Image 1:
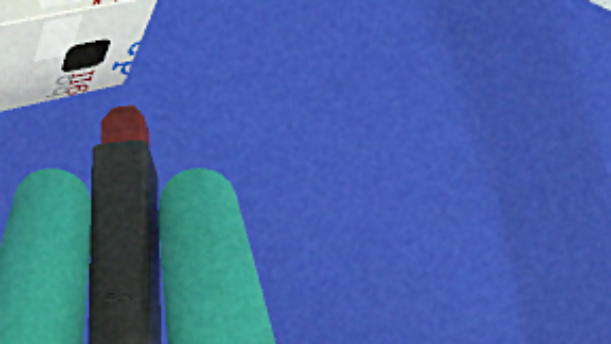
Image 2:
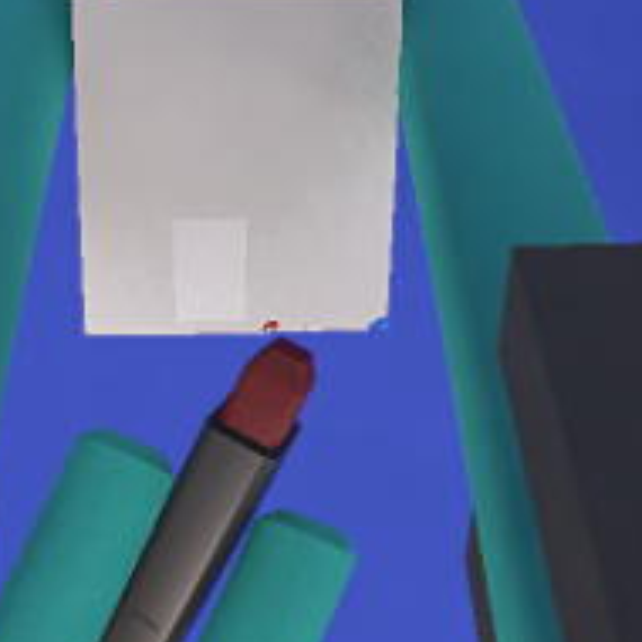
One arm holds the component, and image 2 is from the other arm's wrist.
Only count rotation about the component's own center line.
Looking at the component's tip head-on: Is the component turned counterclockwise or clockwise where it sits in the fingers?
clockwise
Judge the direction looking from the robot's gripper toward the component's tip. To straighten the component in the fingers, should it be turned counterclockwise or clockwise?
clockwise
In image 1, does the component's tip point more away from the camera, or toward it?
away
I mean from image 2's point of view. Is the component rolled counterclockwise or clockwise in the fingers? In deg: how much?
clockwise, 11 degrees
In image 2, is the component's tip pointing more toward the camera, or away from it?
toward
